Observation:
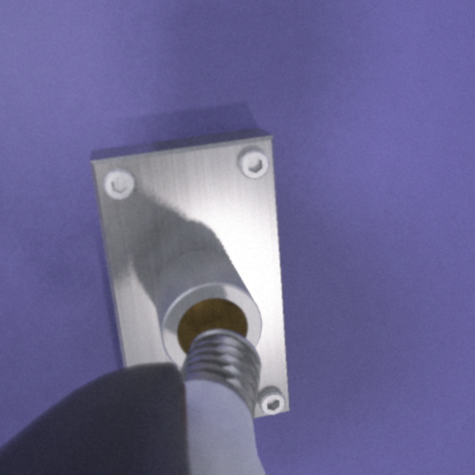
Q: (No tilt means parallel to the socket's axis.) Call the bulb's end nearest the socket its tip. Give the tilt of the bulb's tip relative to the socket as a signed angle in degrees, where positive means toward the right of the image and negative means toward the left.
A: +24°
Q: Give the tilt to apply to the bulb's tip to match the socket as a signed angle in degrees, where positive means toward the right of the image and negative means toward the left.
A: -24°
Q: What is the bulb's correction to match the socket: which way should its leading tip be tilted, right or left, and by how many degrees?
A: Left, 24 degrees
